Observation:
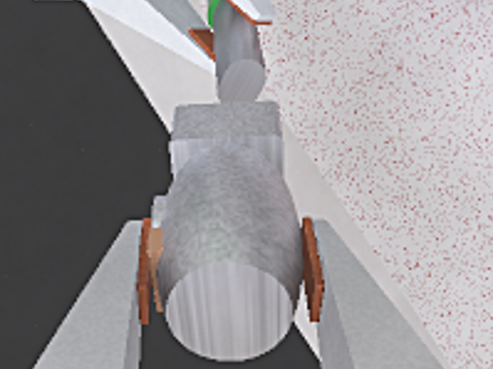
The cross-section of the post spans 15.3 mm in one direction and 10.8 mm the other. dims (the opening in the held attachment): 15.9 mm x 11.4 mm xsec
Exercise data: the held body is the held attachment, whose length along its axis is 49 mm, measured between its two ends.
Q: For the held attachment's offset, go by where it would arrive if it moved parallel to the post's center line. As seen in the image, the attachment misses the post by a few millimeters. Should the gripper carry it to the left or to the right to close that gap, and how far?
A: To the right, 5 mm

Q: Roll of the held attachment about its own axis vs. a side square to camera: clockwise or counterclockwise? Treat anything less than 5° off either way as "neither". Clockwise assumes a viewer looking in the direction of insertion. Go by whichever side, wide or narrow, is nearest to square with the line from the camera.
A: neither

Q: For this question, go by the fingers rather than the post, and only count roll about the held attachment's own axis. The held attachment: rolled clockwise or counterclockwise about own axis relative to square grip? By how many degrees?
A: 4° counterclockwise

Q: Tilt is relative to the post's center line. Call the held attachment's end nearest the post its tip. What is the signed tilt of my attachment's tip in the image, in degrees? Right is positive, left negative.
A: 2°

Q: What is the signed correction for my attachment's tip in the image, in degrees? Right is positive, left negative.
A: -2°

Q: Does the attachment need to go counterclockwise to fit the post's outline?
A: No

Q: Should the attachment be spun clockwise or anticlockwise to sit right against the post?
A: clockwise

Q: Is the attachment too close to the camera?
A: No.

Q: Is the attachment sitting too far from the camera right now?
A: Yes
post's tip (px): (241, 85)
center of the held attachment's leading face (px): (229, 154)
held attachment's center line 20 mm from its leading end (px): (229, 209)
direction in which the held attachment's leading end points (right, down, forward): [0.04, -0.55, 0.83]
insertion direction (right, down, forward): [0.00, -0.55, 0.84]
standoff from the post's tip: 28 mm
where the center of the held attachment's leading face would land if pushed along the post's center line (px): (224, 94)
